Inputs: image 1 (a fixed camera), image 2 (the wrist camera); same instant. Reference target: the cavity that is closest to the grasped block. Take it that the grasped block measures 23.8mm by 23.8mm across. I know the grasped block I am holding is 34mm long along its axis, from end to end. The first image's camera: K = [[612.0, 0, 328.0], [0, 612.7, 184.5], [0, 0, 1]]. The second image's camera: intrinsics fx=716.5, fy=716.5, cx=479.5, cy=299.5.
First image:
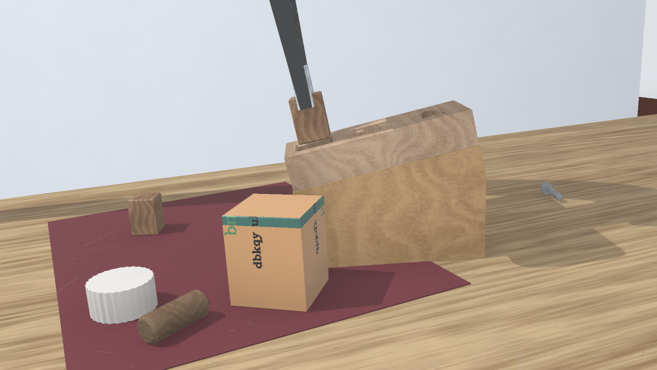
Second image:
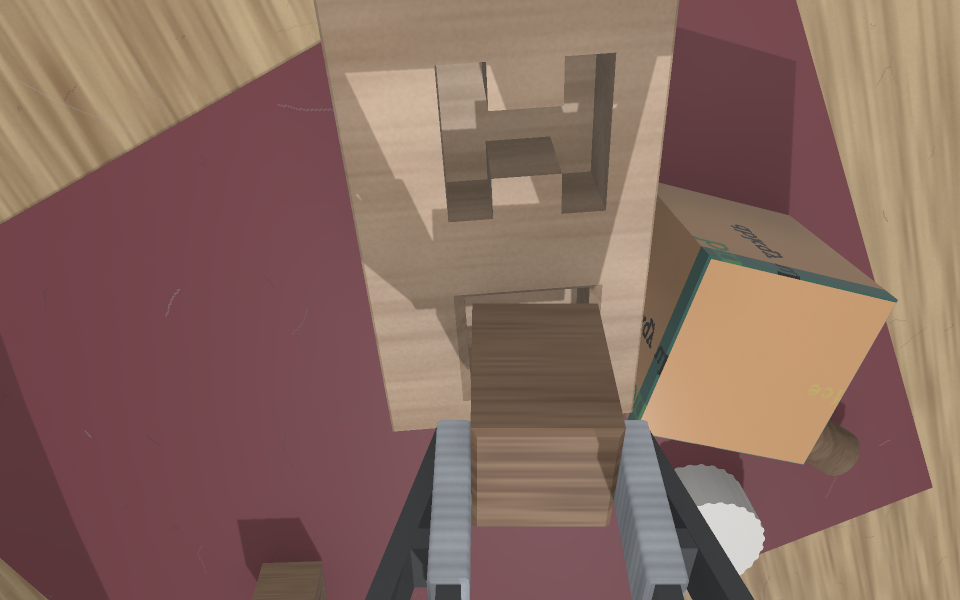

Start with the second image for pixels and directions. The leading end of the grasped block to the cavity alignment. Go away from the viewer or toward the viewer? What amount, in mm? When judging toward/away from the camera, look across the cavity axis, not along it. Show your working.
The second image: leading end at [532, 348], cavity at [528, 346]
The first image: leading end at [315, 139], cavity at [313, 143]
Let g be the gap along the axis, d the offset away from the second image's camera, and s the offset to the right in the second image
s ≈ 0.6 mm
In the second image it looks 0.6 mm out along the axis: 0.67 g + 0.74 d = 0.6
In the first image it looks 2.6 mm out along the axis: 0.98 g - 0.02 d - 0.19 s = 2.6
Solving: g = 2.7 mm, d = -1.7 mm
Answer: 1.7 mm away
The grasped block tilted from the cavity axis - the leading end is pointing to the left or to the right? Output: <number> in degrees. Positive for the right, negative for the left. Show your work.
Leading end at [532, 348]
30 mm back along its center line: [542, 464]
If it were straight, that would be at [553, 467]
The difference has a component of 9.8 px to the left
At about 6.02 px/mm, that's 9.8 / 6.02 = 1.6 mm
Its tail end leans asin(1.6 / 30) = 3° that way, so its leading end points to the right
Answer: 3
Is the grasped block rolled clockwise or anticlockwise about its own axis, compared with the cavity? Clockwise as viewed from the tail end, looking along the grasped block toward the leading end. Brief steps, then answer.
Across its leading end, its midline runs from [477, 348] to [586, 348]
Matched to the cavity, that would run from [477, 350] to [586, 346]
So it's rolled about 3° clockwise
Answer: Clockwise
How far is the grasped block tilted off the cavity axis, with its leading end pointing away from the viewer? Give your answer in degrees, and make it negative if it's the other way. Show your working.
Leading end at [532, 348]
30 mm back along its center line: [542, 464]
If it were straight, that would be at [553, 467]
The difference has a component of 4.3 px toward the viewer
At about 3.87 px/mm, that's 4.3 / 3.87 = 1.1 mm
Its tail end leans asin(1.1 / 30) = 2° that way, so its leading end points away from the viewer
Answer: 2
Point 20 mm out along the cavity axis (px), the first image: [307, 117]
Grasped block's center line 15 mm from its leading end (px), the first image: [310, 120]
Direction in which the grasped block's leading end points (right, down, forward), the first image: [0.22, 0.96, 0.20]
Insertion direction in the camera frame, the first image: [0.24, 0.93, 0.26]
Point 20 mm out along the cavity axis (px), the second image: [541, 418]
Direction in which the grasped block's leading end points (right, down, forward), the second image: [0.00, -0.59, 0.81]
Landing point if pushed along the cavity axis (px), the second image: [530, 339]
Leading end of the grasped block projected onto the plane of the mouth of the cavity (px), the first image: [316, 143]
